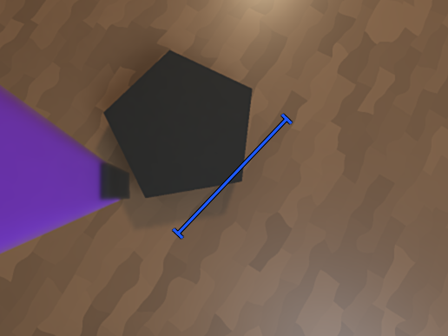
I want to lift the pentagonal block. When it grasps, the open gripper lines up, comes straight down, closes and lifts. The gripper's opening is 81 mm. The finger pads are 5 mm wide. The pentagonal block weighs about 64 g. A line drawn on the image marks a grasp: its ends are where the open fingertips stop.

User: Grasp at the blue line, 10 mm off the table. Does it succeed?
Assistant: No.
